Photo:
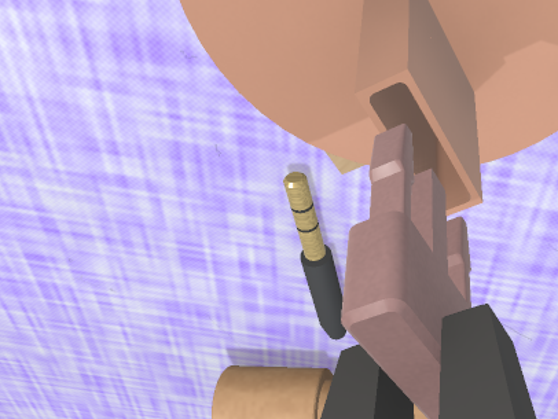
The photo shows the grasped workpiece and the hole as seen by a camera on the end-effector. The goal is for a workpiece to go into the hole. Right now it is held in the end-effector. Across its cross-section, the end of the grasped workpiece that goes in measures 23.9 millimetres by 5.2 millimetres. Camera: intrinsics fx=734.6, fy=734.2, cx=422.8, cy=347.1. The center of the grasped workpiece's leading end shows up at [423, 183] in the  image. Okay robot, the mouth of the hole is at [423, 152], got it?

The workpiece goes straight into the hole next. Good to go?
Yes. It's lined up and straight, so guide it straight in.
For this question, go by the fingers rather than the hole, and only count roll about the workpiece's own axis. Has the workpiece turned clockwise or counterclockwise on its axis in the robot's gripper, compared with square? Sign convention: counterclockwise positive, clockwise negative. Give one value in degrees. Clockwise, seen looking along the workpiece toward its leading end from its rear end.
0
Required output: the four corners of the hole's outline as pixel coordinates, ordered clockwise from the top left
[365, 97], [404, 79], [473, 200], [439, 213]
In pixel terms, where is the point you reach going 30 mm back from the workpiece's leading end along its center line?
[423, 337]
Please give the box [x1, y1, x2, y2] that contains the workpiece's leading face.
[373, 122, 467, 236]
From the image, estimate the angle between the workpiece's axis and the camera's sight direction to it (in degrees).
39°
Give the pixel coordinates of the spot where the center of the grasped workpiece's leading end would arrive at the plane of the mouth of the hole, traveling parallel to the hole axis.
[423, 152]
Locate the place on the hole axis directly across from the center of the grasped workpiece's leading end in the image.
[423, 183]
